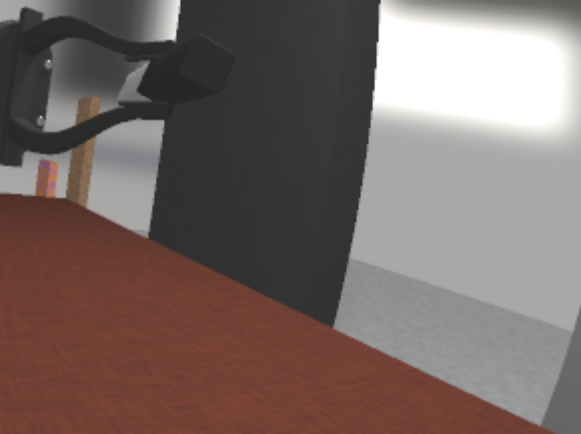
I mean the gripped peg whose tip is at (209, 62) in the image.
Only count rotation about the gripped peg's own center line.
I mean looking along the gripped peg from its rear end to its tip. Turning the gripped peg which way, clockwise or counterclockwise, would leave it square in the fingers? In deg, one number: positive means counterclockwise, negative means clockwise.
-18
